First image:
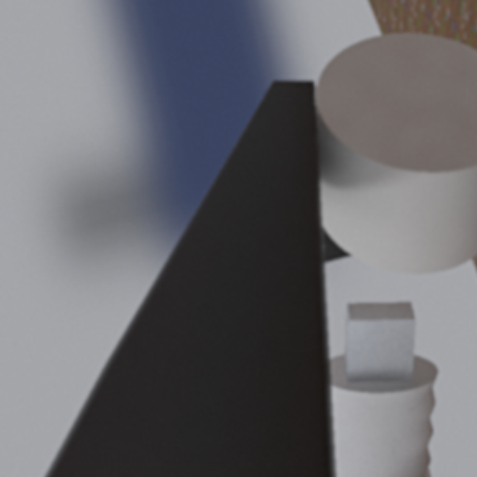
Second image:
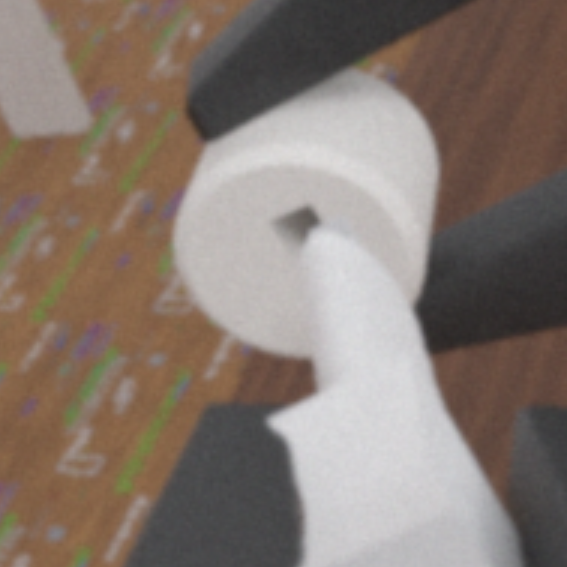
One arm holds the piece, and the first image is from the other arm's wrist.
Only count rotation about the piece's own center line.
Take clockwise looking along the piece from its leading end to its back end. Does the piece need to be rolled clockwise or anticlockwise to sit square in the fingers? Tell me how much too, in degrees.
anticlockwise, 31°
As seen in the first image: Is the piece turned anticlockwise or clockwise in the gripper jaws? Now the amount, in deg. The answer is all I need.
clockwise, 31°
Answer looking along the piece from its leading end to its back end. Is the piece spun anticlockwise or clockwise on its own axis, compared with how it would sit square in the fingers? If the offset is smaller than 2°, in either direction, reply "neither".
clockwise
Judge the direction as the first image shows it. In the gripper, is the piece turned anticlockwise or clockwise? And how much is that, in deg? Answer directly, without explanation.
clockwise, 31°
